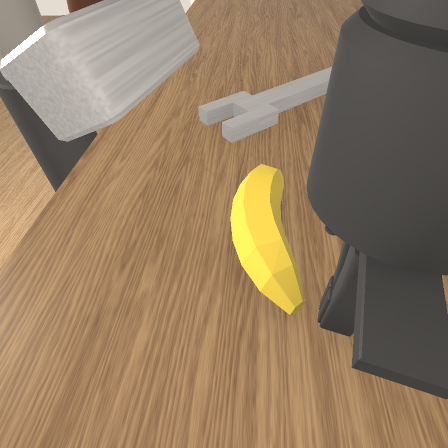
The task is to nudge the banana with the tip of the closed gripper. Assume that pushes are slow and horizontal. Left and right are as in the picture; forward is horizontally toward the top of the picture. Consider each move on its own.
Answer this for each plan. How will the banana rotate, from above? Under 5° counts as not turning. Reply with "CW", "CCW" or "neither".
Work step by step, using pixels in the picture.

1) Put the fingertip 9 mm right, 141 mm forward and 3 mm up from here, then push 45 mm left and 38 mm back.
Center of mass: (262, 220)
Path: (305, 153) to (253, 184)
Looking along the push, its line passes 33 mm right of the center of mass.
Pushing on the right turns it counterclockwise.
Answer: CCW

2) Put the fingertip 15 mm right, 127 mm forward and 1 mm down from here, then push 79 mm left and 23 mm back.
Center of mass: (262, 220)
Path: (314, 167) to (215, 188)
Looking along the push, its line passes 48 mm right of the center of mass.
Pushing on the right turns it counterclockwise.
Answer: CCW
